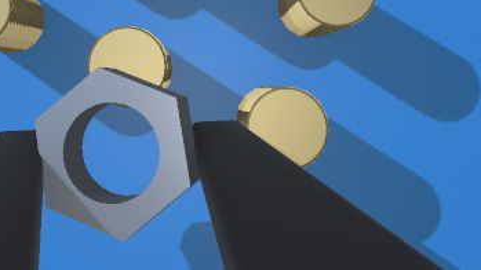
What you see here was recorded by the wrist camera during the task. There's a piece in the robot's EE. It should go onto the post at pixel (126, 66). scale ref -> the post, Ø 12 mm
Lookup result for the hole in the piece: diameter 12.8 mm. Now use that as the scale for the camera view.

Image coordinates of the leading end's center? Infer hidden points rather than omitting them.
(126, 147)
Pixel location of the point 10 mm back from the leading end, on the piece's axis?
(111, 152)
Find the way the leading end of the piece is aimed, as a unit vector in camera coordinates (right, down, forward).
[0.20, 0.17, 0.96]
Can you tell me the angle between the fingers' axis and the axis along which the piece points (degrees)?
25 degrees
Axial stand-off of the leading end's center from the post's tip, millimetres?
Unclear when looking along the axis: roughly 0 to 7 mm. A side view would help.
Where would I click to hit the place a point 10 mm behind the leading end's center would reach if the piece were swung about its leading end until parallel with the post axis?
(121, 152)
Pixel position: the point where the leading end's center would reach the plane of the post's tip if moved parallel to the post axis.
(128, 146)
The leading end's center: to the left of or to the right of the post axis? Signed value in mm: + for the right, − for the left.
0
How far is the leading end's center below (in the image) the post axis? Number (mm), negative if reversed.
11
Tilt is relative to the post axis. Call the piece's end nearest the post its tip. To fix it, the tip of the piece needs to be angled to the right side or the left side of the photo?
It needs to be angled to the left side.
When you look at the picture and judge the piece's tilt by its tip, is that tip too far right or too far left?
The tip is too far right.
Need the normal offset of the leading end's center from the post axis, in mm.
11 mm
